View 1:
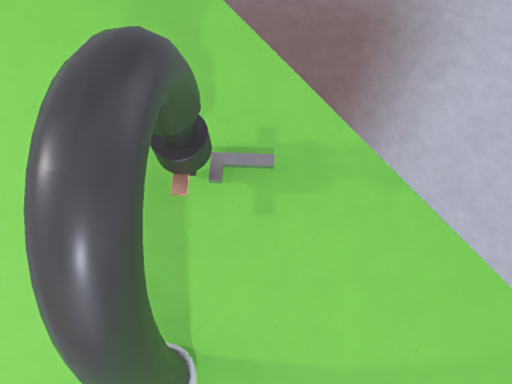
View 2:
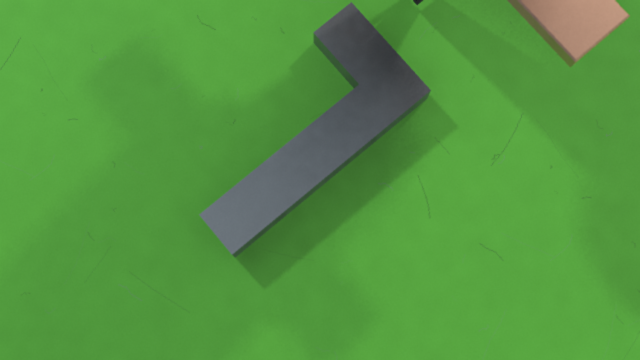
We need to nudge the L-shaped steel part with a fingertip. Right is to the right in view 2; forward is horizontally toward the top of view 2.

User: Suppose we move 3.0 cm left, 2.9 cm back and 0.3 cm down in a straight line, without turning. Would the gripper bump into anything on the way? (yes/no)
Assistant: yes
